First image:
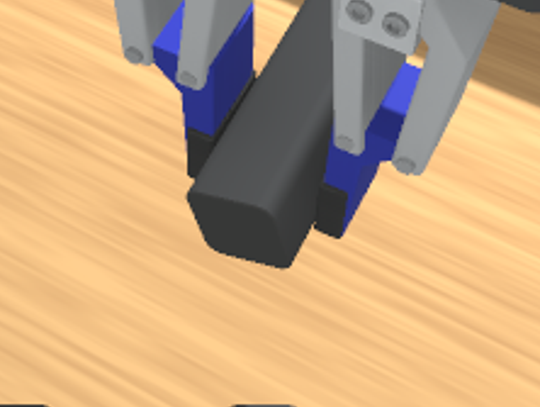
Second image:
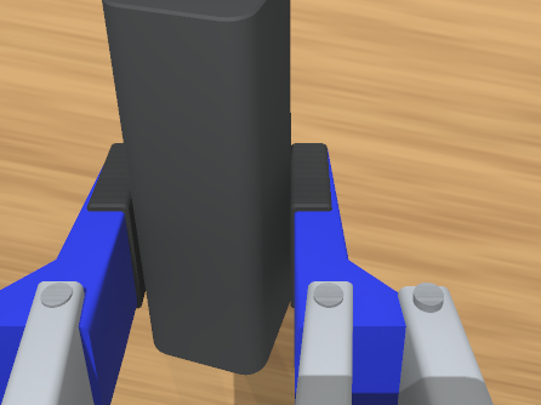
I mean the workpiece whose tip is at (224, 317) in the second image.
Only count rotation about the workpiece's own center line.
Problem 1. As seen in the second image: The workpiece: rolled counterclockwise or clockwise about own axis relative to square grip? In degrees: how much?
clockwise, 17°
